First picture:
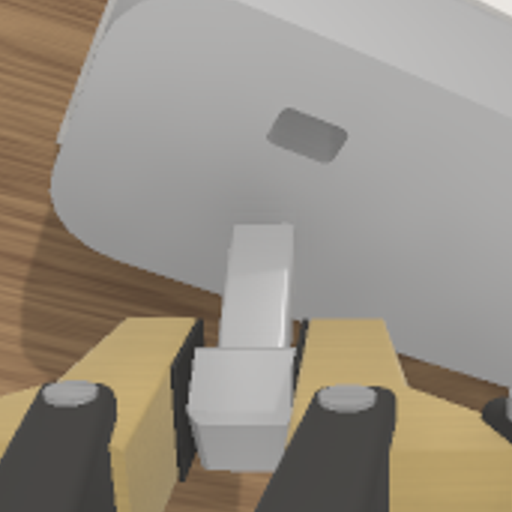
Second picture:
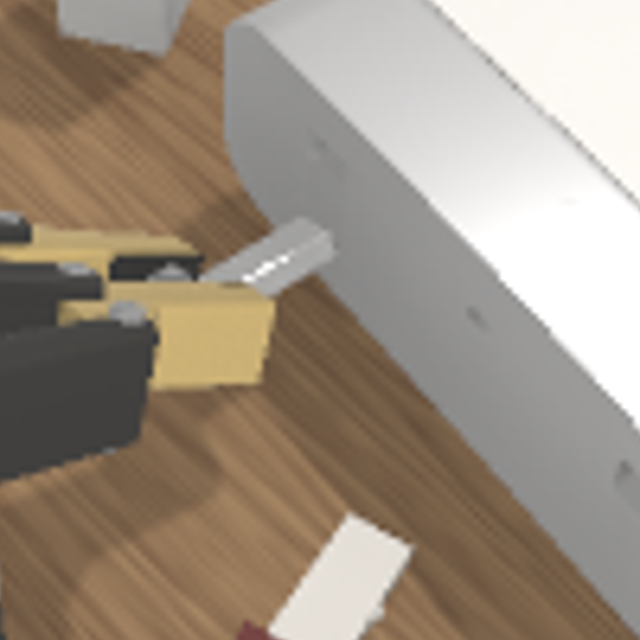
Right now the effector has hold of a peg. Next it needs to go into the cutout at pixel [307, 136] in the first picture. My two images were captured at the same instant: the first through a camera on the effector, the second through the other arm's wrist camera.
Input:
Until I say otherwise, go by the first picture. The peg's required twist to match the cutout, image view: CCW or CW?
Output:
CW
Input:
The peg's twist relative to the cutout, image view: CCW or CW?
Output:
CCW
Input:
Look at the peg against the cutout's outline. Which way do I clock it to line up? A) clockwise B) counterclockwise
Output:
A
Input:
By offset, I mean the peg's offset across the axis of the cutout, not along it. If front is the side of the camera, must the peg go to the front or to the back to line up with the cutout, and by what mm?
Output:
To the front, 15.2 mm.
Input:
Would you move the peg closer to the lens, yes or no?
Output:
Yes
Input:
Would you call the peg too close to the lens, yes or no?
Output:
No
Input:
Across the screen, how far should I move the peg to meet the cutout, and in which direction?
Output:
4.1 mm to the right
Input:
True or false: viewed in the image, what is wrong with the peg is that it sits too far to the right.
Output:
False
